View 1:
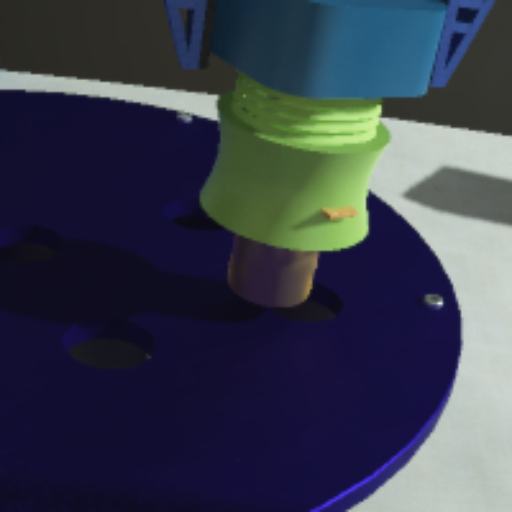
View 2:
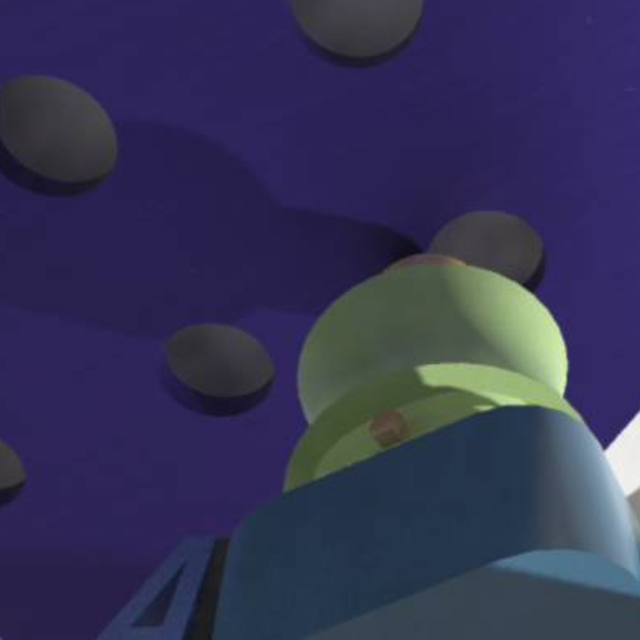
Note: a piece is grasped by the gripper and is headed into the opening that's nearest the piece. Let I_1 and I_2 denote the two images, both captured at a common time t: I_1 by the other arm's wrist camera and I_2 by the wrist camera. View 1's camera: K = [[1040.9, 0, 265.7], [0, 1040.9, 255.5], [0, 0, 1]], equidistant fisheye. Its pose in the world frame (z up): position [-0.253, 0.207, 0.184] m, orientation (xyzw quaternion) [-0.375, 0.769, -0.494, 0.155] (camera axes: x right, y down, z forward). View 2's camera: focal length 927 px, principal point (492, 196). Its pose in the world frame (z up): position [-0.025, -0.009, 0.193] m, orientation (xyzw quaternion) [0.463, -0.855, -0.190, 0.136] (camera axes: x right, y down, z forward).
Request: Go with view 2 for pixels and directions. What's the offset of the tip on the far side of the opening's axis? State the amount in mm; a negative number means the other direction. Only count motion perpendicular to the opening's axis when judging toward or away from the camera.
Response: 4
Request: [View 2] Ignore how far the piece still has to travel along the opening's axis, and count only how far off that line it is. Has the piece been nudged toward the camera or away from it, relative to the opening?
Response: Away from it
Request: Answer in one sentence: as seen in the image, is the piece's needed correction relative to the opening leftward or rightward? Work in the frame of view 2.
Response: Its needed correction is rightward.
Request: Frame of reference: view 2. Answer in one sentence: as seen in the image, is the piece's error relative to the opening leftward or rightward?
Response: Its error is leftward.
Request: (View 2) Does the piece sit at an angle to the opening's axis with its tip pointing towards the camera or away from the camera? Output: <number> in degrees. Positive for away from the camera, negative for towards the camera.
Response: 0
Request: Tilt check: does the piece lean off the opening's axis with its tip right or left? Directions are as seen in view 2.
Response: Left
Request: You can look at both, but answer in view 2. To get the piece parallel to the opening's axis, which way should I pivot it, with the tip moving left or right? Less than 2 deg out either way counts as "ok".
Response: Right
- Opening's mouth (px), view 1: (301, 299)
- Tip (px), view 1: (267, 286)
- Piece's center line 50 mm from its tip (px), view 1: (308, 98)
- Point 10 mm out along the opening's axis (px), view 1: (307, 265)
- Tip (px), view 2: (427, 303)
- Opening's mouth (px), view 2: (486, 263)
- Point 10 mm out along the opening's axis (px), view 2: (489, 294)
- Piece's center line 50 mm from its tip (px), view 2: (447, 520)
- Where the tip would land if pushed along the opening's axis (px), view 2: (427, 285)
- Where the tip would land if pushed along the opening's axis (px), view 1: (264, 307)
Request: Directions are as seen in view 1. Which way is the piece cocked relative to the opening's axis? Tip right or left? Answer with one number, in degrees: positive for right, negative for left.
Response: -3
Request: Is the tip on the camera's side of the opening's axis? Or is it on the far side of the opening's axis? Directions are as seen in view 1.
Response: Camera's side
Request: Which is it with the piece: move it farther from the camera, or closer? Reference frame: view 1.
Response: Move it farther from the camera, 7 mm.
